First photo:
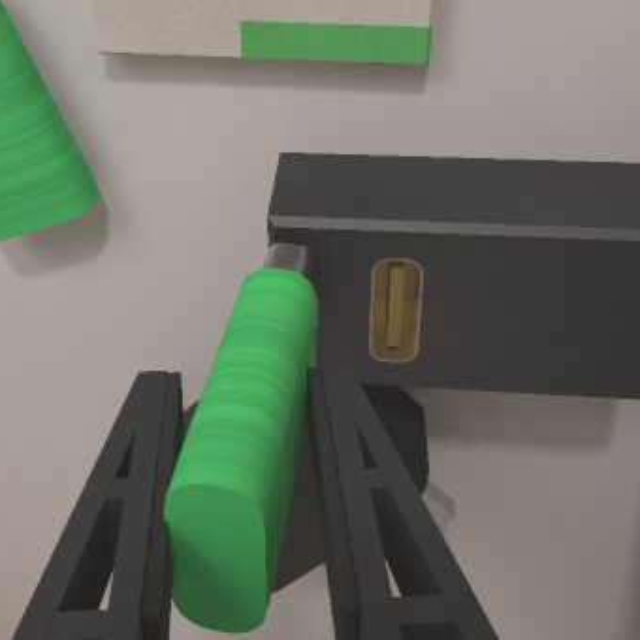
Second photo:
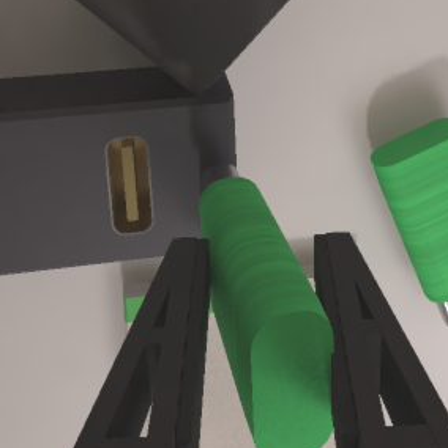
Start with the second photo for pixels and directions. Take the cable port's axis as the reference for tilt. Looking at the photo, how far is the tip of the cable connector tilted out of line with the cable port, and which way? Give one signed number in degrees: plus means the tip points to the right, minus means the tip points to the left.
-5°
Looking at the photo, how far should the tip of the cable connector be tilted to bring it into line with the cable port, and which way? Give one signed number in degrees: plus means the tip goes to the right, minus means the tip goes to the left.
5°
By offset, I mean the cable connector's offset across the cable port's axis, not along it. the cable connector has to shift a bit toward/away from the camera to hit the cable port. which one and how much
toward, 5.5 mm
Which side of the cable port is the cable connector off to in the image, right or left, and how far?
Right, 15.8 mm
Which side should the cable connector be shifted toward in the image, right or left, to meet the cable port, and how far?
Left, 15.8 mm
